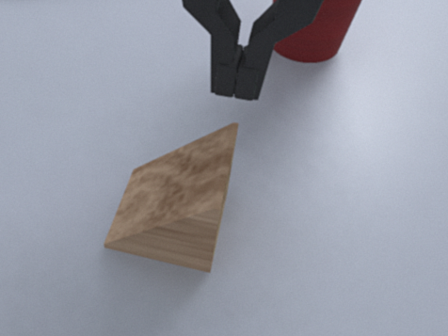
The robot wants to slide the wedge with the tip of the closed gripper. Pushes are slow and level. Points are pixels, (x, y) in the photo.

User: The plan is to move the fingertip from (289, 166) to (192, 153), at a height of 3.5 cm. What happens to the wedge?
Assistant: It slides, and turns counterclockwise by about 25° (seen from above).
